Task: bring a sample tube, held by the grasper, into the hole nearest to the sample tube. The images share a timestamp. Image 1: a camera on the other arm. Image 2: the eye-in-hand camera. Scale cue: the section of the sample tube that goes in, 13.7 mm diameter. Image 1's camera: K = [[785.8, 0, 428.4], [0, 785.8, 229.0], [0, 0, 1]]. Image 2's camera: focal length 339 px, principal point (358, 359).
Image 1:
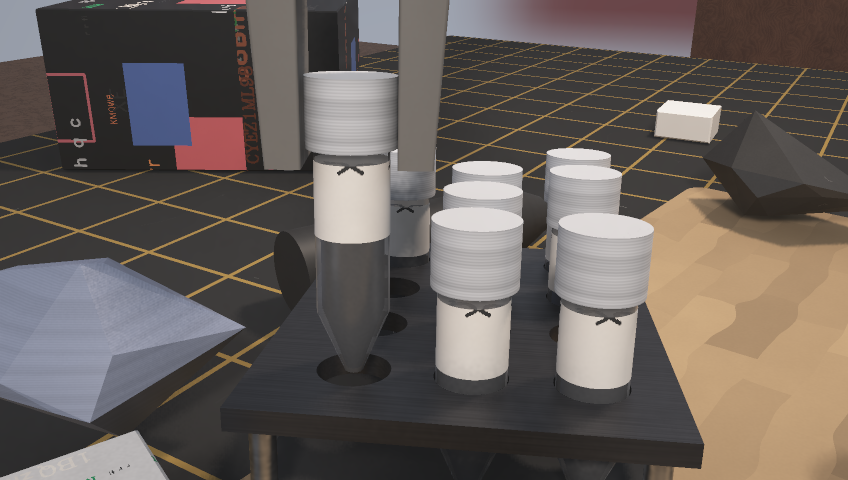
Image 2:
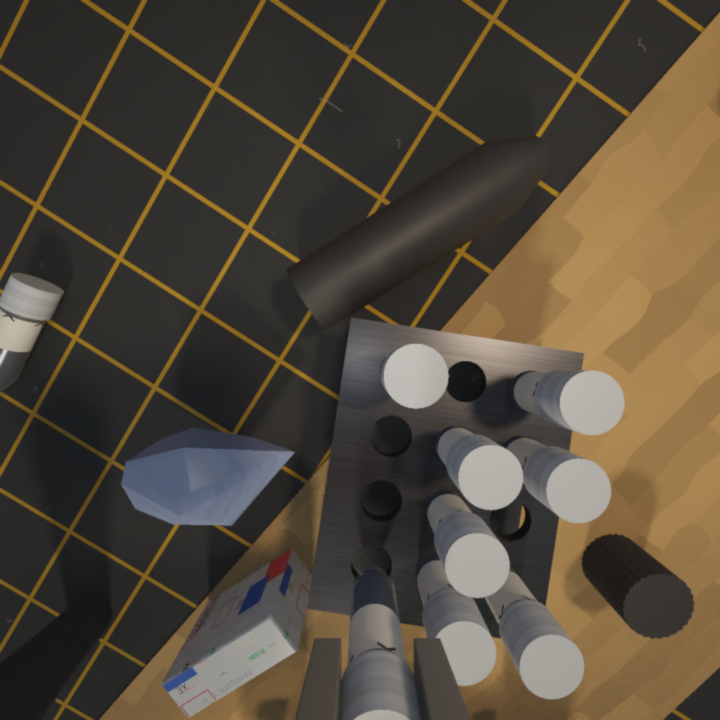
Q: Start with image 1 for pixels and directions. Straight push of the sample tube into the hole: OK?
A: Yes. It's lined up and straight, so slide it straight in.
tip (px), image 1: (354, 368)
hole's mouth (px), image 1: (354, 368)
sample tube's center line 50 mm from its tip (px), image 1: (351, 108)
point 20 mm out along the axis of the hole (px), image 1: (353, 270)
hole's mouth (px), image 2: (371, 565)
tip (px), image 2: (371, 566)
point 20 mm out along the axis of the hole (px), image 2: (373, 607)
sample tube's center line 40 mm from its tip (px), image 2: (377, 673)
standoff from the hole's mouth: 0 mm
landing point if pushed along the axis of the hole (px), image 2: (371, 566)
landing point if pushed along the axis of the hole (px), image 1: (354, 369)
